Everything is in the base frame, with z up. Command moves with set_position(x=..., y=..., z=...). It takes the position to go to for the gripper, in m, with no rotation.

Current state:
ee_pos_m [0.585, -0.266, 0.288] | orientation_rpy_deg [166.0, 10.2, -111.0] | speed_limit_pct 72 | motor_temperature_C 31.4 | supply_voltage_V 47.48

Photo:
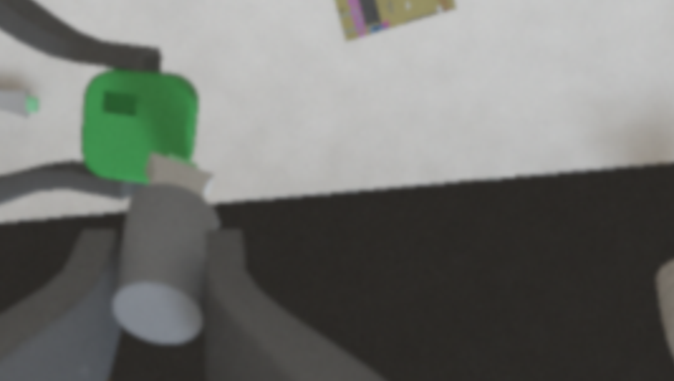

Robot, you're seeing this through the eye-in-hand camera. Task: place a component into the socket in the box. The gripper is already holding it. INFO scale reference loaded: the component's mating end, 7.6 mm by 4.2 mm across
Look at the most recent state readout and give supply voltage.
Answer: 47.48 V
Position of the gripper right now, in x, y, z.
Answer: [0.585, -0.266, 0.288]
